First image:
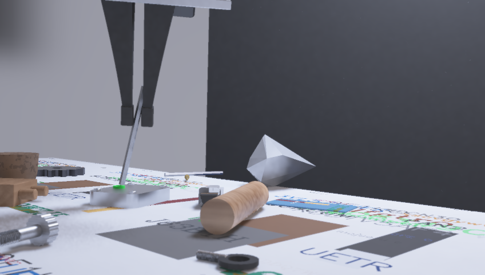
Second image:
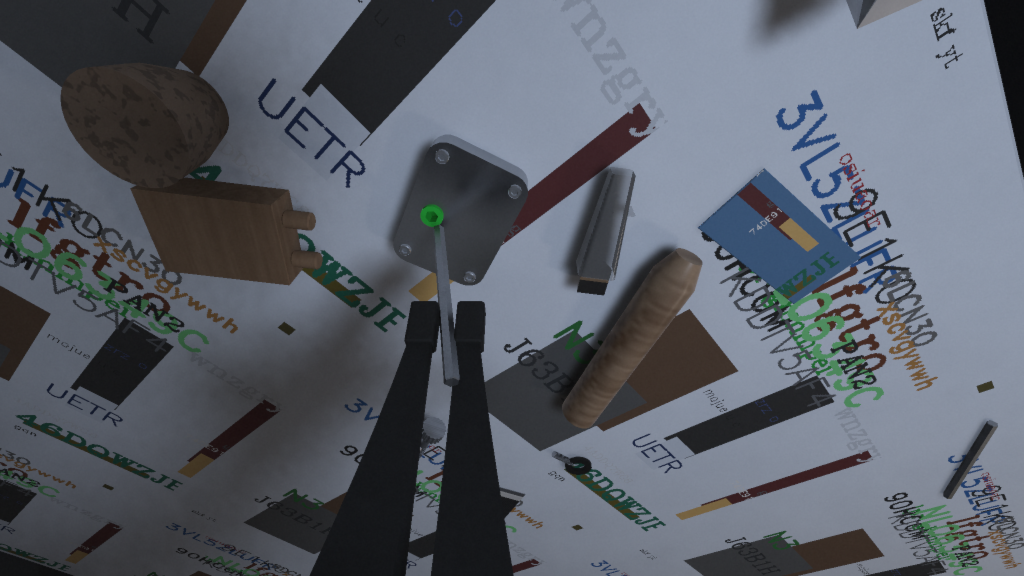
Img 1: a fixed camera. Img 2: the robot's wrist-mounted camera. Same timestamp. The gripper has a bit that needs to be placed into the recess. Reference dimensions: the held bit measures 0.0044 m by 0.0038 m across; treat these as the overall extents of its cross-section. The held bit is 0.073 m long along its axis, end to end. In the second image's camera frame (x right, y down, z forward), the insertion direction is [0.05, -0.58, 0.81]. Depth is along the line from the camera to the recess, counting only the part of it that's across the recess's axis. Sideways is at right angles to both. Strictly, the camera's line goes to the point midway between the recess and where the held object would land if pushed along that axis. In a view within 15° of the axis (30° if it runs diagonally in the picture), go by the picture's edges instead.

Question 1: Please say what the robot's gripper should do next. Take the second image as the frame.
Tilt the bit's rear end 14° left, pivoting on its tip. Twist it 10° clockwise, as seen from its rear end. Move the bit 4.1 mm left and 3.0 mm closer to the camera. Then push it straight in.
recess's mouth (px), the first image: [119, 185]
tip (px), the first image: [121, 184]
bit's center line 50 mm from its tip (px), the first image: [137, 117]
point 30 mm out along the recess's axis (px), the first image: [119, 144]
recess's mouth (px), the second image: [431, 216]
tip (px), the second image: [438, 228]
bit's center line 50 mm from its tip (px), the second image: [446, 319]
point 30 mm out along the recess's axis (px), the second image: [414, 257]
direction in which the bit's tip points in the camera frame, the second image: [-0.16, -0.65, 0.74]
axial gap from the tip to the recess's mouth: 1.3 mm
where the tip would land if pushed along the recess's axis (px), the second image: [439, 227]
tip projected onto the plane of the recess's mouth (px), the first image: [121, 186]
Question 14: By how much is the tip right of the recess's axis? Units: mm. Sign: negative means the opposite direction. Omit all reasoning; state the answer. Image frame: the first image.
1.8
